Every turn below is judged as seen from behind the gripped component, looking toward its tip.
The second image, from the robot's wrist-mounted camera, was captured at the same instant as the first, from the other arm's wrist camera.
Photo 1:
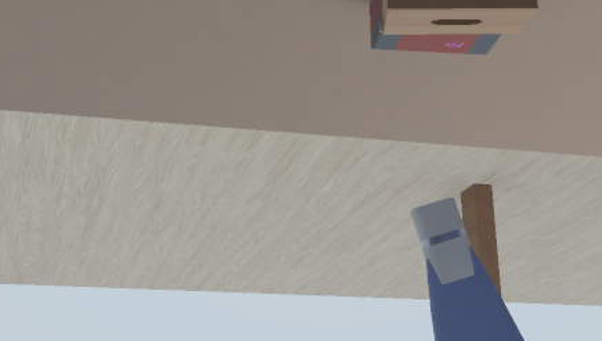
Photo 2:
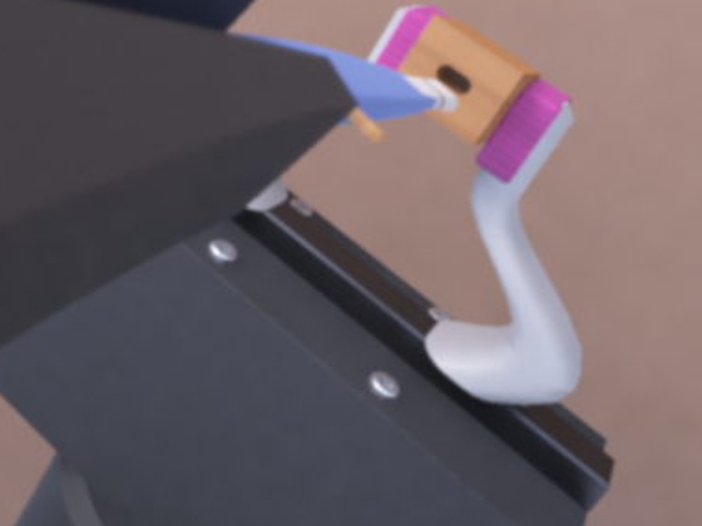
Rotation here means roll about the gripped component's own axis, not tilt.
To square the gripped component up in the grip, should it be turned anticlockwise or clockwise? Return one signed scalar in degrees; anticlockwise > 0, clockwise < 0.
-17
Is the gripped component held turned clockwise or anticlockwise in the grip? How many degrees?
anticlockwise, 17 degrees
